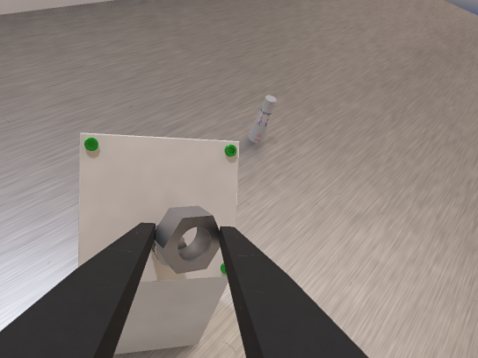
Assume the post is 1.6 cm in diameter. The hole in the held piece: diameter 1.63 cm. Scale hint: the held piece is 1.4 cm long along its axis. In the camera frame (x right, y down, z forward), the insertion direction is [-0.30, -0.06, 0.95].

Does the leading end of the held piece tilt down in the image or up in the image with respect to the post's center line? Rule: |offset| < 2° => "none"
Up

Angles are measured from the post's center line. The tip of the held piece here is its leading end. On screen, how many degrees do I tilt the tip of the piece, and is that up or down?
12°, down

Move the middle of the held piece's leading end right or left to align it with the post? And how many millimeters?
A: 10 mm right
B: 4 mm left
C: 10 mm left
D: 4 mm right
B

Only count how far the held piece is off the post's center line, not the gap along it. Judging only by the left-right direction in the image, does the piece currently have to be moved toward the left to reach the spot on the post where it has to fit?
Yes

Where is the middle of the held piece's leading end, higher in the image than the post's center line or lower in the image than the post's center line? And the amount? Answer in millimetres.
Higher, 9 mm

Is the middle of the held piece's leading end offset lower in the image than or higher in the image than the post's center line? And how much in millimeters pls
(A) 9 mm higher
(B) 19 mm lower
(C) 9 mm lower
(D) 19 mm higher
A

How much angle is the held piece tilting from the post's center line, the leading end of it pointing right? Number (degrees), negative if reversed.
-14

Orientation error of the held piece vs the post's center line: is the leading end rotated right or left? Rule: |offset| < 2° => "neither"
Left
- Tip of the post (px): (171, 250)
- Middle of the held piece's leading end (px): (181, 232)
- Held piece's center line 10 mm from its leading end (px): (191, 241)
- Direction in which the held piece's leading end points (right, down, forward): [-0.52, -0.27, 0.81]
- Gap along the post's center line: 5 mm
